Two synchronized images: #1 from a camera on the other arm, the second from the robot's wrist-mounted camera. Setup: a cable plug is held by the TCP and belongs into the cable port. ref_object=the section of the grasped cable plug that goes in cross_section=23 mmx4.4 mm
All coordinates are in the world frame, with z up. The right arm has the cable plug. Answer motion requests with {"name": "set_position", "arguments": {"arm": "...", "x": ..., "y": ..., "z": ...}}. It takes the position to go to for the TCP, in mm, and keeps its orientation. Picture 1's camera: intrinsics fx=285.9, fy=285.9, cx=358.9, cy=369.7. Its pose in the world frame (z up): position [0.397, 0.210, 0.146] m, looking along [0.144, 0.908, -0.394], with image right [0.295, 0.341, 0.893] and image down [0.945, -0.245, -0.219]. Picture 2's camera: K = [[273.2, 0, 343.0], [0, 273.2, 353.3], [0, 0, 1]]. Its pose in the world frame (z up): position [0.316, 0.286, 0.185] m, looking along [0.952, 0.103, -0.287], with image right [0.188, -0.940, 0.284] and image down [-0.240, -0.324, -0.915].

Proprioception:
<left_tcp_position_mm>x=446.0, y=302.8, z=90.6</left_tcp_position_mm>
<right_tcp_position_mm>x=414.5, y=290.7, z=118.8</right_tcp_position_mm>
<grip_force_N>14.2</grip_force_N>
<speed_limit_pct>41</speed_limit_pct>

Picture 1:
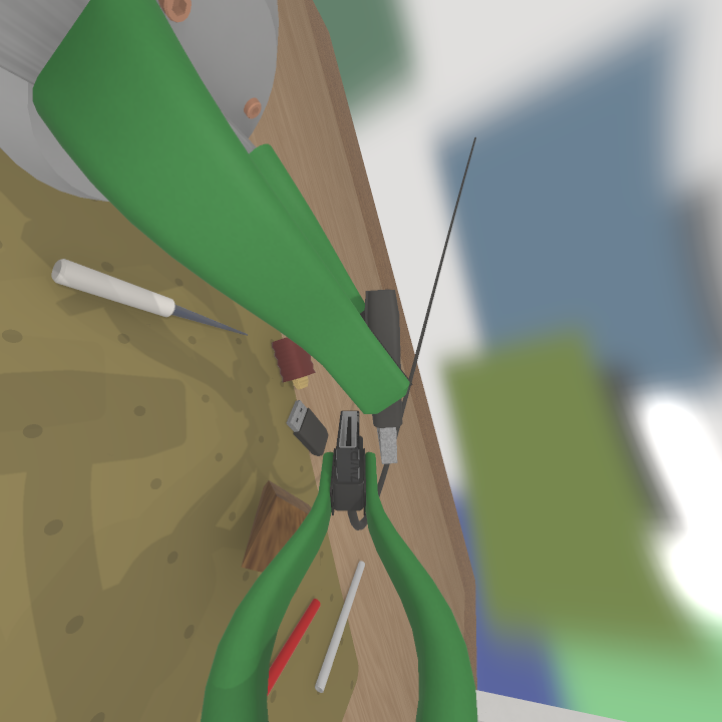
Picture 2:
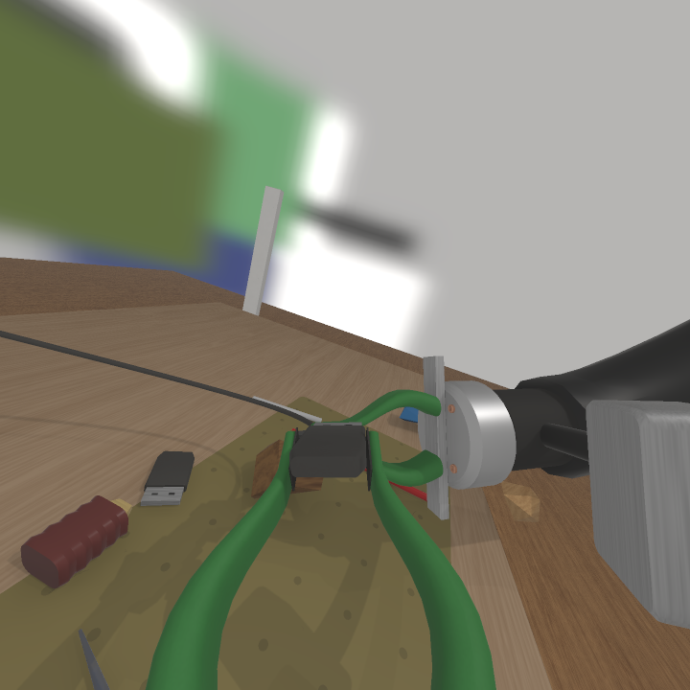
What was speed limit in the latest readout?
41%
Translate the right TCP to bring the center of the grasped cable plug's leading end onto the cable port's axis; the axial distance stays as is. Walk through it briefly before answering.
Now at x=414.5, y=290.7, z=118.8
Move by x=-5.8, y=6.4, z=-14.2
x: 414.5 - 5.8 = 408.7
y: 290.7 + 6.4 = 297.1
z: 118.8 - 14.2 = 104.6
=> {"name": "set_position", "arguments": {"arm": "right", "x": 408.7, "y": 297.1, "z": 104.6}}
